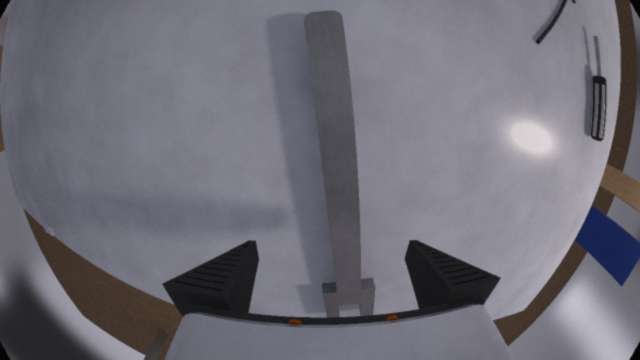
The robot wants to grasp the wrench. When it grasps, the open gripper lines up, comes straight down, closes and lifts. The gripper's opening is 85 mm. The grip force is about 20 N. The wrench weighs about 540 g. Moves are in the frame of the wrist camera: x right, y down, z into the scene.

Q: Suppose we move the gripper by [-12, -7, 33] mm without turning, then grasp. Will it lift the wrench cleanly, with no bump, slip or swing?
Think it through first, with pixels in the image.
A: Open fingertips: [252, 226] and [374, 227]
Their height above the table: 7 mm
Way in: clear.
The fingers overlap it by 5 mm from their tips.
Width at the pads: 20 mm
Once gripped, the pads press on it head-on.
Weight: about 540 g
Center of mass: [344, 226], 1 mm horizontally from the middle of where it's gripped
The pads can hold that.
Answer: Yes

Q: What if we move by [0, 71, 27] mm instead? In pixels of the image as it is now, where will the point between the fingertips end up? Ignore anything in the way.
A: [330, 325]

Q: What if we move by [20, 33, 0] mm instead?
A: [366, 301]

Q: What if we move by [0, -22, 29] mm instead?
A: [331, 207]
